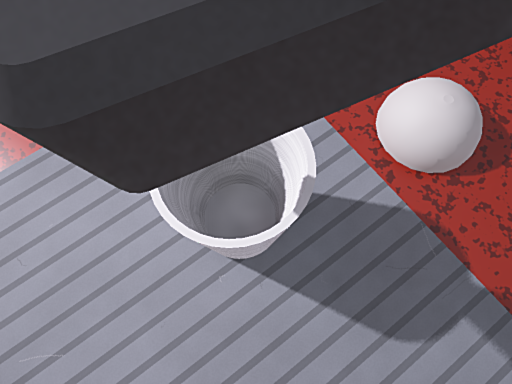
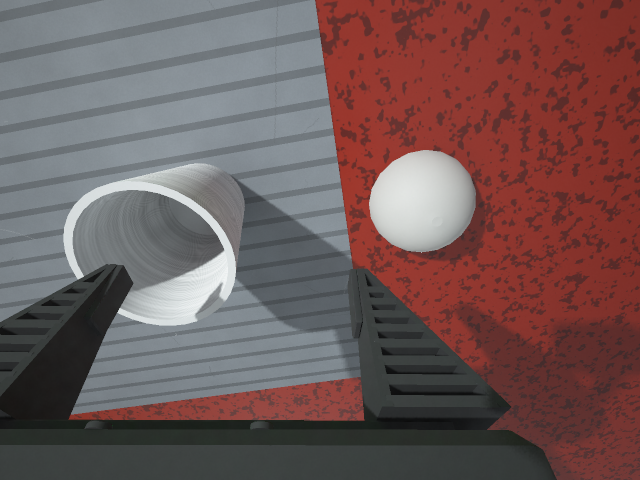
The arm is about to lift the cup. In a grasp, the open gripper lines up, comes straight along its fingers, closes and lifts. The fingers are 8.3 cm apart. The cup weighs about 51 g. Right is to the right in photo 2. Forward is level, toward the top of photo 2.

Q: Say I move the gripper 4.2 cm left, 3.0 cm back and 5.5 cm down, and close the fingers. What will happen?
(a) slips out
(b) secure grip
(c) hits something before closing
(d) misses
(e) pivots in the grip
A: a

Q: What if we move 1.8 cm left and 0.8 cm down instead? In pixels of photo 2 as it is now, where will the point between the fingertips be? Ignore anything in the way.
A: [200, 265]
